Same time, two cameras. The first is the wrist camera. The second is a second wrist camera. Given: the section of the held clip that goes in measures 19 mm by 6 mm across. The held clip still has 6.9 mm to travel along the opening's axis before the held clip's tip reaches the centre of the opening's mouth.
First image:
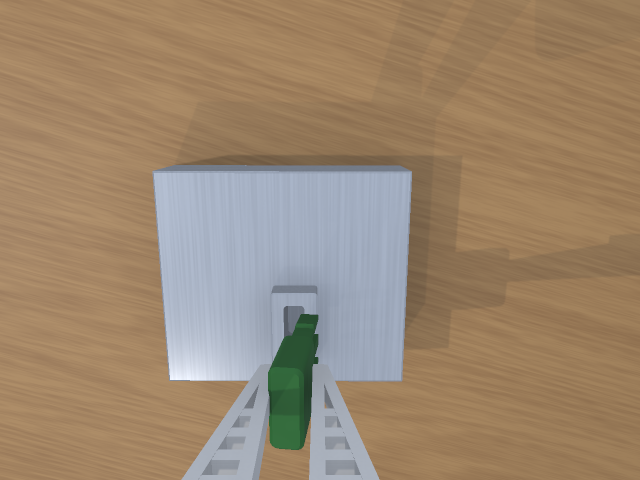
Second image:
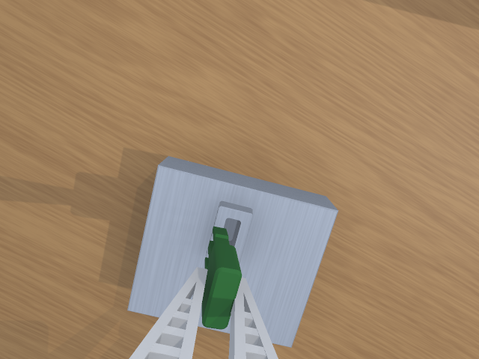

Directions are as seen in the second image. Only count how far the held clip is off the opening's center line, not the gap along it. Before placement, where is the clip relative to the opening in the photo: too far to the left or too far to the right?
It's too far to the left.
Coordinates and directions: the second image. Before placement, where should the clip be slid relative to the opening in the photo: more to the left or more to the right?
It should be slid more to the right.
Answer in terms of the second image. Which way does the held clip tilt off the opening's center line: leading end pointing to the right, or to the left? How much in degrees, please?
7° left
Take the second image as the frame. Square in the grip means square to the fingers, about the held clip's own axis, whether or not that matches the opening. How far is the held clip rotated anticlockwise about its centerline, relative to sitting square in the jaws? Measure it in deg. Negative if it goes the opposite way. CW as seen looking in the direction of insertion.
0
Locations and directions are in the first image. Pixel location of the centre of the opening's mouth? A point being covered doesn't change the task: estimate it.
(294, 332)
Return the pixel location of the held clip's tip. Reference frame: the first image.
(309, 338)
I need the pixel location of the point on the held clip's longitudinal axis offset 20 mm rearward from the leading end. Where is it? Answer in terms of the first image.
(299, 367)
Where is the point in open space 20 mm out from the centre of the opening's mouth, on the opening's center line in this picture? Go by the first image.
(290, 360)
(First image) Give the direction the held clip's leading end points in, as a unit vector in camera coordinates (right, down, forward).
[0.12, -0.23, 0.97]
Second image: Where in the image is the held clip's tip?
(215, 244)
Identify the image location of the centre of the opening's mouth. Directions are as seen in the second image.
(228, 239)
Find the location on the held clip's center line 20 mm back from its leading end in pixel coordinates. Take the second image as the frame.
(218, 267)
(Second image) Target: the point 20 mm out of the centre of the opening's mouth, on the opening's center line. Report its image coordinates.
(227, 258)
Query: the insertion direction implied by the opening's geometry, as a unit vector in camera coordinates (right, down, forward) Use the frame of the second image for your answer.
[0.00, -0.23, 0.97]
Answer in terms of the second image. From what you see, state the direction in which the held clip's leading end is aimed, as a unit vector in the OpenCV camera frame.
[-0.12, -0.26, 0.96]
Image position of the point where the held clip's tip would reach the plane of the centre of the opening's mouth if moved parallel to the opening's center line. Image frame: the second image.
(216, 238)
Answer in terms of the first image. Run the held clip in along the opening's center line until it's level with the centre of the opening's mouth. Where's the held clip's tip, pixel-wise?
(310, 329)
